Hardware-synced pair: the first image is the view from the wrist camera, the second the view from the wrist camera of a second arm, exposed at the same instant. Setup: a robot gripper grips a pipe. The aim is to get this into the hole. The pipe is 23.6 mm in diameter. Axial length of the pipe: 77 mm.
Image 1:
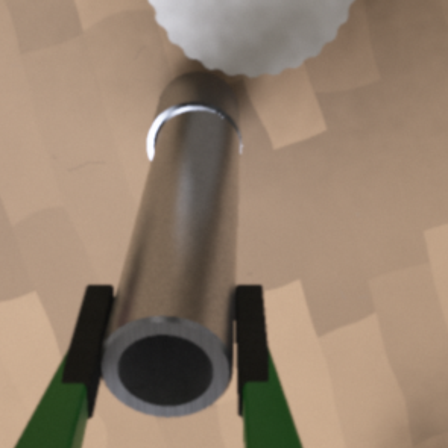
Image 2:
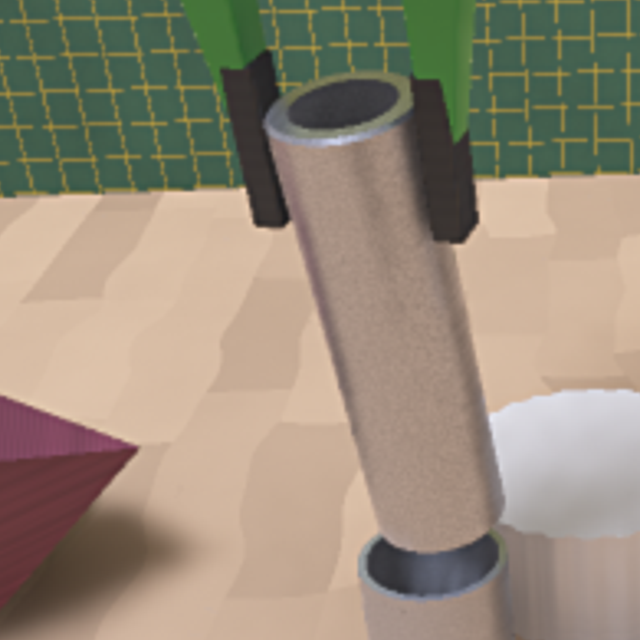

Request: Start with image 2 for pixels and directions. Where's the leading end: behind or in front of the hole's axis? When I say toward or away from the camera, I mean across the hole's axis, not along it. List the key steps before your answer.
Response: Image 2: leading end at (440, 508), hole at (432, 556)
Image 1: leading end at (198, 146), hole at (194, 146)
Let g be the gap along the axis, d the offset away from image 2's camera, and s the offset to the right in image 2
s ≈ 2.5 mm
In image 2 it looks 8.4 mm out along the axis: 0.83 g + 0.56 d = 8.4
In image 1 it looks 0.1 mm out along the axis: 0.37 g - 0.81 d - 0.45 s = 0.1
Solving: g = 8.5 mm, d = 2.4 mm
So: Behind

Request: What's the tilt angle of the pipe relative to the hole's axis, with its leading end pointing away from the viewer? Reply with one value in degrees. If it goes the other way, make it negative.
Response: +7

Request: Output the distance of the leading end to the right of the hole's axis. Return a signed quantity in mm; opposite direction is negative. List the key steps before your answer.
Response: Leading end at (440, 508), hole at (432, 556)
Gap along the axis ≈ 8.6 mm
Pushed straight in, it lands at (445, 547)
Its miss has a component of 13.5 px to the right
Scale that way ≈ 5.49 px/mm
Offset = 13.5 / 5.49 = 2.5 mm
So: +2.5

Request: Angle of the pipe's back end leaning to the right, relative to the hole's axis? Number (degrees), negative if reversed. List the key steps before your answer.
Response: Leading end at (440, 508)
50 mm back along its center line: (382, 266)
If it were straight, that would be at (412, 246)
The difference has a component of 31.9 px to the left
At about 6.3 px/mm, that's 31.9 / 6.3 = 5.1 mm
Its back end leans asin(5.1 / 50) = 6° that way, so its leading end points to the right
So: -6
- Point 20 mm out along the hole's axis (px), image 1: (192, 174)
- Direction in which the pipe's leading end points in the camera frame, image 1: [0.01, -0.37, 0.93]
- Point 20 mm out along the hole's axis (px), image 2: (421, 461)
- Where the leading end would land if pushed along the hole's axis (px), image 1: (199, 135)

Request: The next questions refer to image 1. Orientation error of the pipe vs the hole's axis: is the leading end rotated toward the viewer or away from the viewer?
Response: Toward
